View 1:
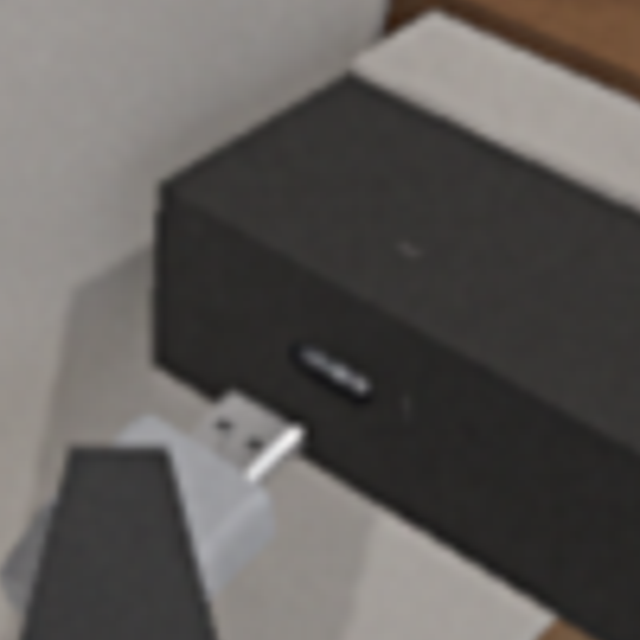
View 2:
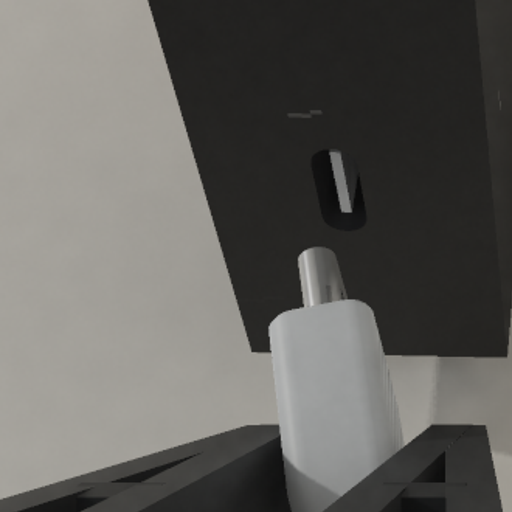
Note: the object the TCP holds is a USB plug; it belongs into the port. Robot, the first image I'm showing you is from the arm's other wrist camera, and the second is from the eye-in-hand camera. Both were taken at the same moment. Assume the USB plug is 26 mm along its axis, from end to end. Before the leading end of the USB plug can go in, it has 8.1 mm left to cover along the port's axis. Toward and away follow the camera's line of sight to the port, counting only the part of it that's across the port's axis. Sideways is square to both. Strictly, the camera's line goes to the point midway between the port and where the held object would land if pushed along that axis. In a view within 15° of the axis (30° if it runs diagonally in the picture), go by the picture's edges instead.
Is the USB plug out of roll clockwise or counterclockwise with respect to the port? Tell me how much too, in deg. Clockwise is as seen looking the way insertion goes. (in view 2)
counterclockwise, 2°
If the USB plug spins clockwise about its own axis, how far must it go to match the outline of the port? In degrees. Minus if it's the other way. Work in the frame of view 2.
2
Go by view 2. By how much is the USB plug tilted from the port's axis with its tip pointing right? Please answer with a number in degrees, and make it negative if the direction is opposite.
-14
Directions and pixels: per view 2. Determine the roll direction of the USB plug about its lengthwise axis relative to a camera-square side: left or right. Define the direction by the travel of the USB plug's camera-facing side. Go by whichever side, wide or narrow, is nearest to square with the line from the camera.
left
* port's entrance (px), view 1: (328, 375)
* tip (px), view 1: (267, 419)
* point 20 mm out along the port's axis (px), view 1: (170, 488)
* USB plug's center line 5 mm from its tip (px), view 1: (227, 457)
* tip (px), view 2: (324, 281)
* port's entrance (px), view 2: (339, 191)
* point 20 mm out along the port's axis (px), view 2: (298, 427)
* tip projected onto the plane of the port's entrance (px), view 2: (339, 191)
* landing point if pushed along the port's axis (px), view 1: (328, 375)
